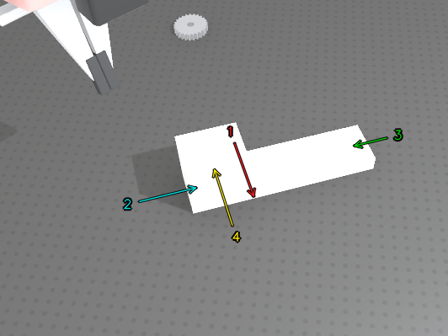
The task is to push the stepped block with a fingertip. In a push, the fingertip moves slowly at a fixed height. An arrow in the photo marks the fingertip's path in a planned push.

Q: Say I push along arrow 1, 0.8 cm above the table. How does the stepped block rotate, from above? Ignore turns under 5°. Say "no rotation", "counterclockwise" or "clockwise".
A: counterclockwise
